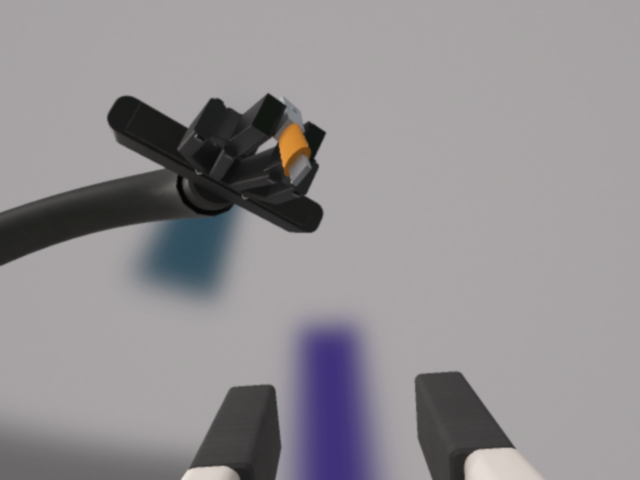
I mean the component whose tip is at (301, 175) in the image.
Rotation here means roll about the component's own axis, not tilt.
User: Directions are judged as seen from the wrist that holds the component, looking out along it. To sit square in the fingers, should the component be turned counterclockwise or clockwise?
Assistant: Clockwise
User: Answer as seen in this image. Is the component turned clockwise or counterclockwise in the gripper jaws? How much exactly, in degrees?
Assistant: Clockwise, 6.6°
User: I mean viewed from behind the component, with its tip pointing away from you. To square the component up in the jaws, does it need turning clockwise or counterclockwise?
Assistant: Clockwise
